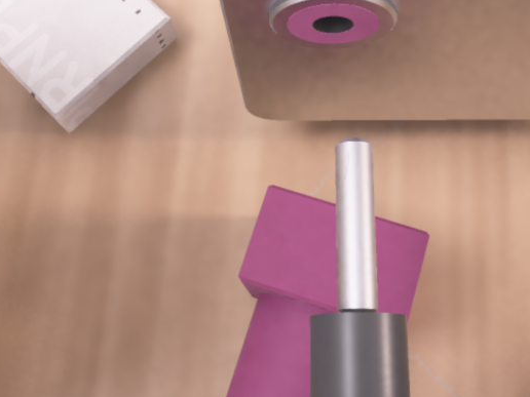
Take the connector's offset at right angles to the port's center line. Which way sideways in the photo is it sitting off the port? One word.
right

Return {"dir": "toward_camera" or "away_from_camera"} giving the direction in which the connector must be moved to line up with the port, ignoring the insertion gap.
{"dir": "toward_camera"}

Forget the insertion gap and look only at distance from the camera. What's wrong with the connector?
Too far from the camera.

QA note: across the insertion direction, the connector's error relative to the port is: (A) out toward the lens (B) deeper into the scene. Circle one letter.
B
